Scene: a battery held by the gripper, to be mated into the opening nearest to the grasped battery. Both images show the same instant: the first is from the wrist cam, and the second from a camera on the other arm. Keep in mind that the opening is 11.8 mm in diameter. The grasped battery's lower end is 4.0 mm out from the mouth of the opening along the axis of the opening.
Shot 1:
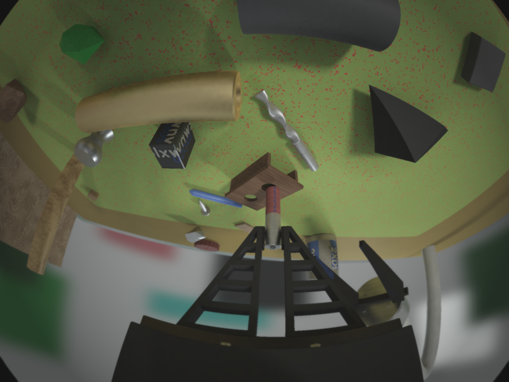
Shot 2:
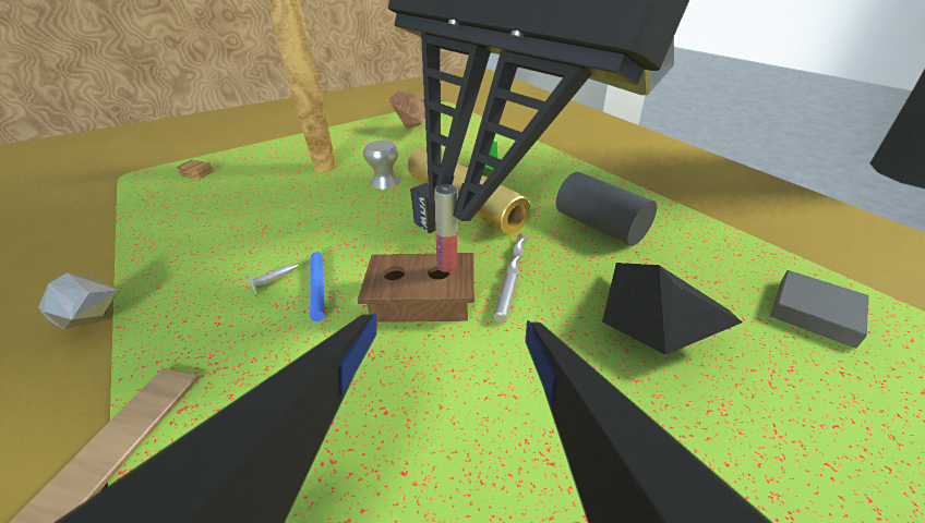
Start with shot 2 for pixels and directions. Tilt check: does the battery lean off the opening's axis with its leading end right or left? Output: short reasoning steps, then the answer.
Leading end at (446, 266)
30 mm back along its center line: (446, 215)
If it were straight, that would be at (443, 216)
The difference has a component of 3.1 px right
At about 2.13 px/mm, that's 3.1 / 2.13 = 1.5 mm
Its tail end leans asin(1.5 / 30) = 3° that way, so its leading end points left
Answer: left
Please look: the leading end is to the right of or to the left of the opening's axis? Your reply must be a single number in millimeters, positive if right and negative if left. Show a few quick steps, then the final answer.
Leading end at (446, 266), opening at (438, 272)
Gap along the axis ≈ 4.0 mm
Pushed straight in, it lands at (447, 272)
Its miss has a component of 8.5 px right
Scale that way ≈ 1.93 px/mm
Offset = 8.5 / 1.93 = 4.4 mm
Answer: 4.4
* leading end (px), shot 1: (272, 190)
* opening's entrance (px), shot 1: (269, 187)
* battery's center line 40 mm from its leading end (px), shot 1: (273, 241)
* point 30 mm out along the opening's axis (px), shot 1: (267, 224)
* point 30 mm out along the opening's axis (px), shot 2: (434, 223)
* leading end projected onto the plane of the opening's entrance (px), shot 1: (273, 185)
